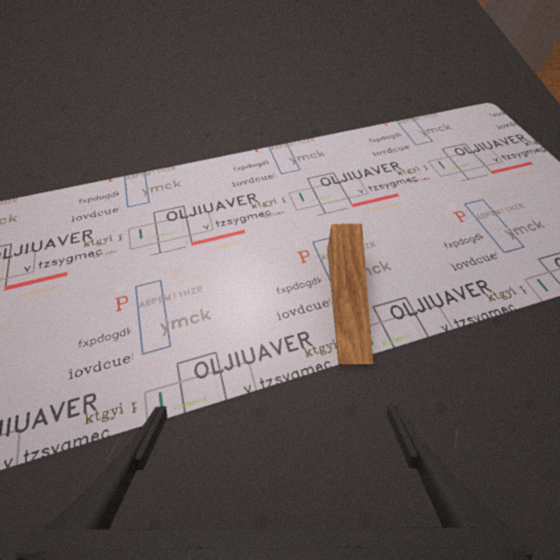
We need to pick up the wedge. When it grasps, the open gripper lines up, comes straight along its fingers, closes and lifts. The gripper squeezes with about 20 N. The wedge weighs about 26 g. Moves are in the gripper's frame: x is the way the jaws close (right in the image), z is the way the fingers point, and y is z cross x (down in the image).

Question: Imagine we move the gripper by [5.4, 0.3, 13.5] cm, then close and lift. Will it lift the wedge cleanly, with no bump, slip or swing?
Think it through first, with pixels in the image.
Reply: Open fingertips: [293, 296] and [405, 295]
Their height above the table: 0.7 cm
Way in: clear.
The fingers overlap it by 1.5 cm from their tips.
Width at the pads: 2.3 cm
Once gripped, the pads press on it head-on.
Weight: about 26 g
Center of mass: [347, 278]
The pads can hold that.
Answer: Yes.
